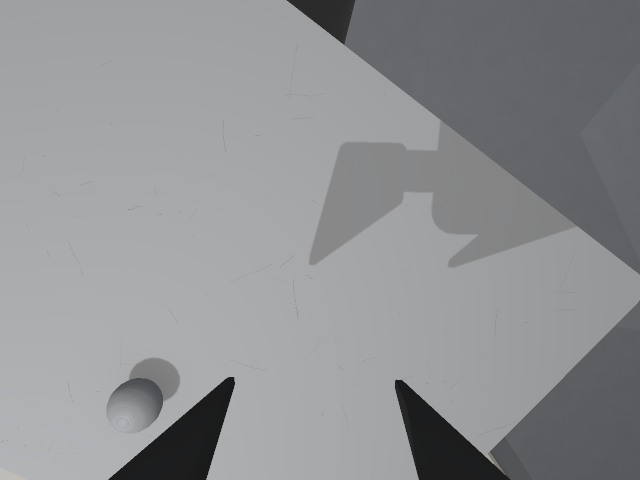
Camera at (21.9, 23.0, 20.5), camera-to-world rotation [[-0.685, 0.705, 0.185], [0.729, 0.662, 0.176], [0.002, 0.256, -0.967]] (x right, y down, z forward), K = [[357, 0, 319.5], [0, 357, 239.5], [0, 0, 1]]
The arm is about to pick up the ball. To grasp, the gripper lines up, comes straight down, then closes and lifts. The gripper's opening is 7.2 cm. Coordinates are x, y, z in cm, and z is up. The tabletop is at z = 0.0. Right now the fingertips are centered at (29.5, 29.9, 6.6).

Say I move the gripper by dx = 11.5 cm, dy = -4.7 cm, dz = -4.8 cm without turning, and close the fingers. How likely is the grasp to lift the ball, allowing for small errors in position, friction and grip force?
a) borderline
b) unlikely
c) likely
c

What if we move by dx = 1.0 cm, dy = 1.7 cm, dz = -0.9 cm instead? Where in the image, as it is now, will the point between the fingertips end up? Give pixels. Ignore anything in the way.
(326, 404)

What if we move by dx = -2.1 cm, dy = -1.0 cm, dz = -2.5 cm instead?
(329, 311)

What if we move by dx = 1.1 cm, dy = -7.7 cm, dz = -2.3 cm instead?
(181, 272)

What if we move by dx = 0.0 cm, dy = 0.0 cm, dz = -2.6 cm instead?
(315, 350)
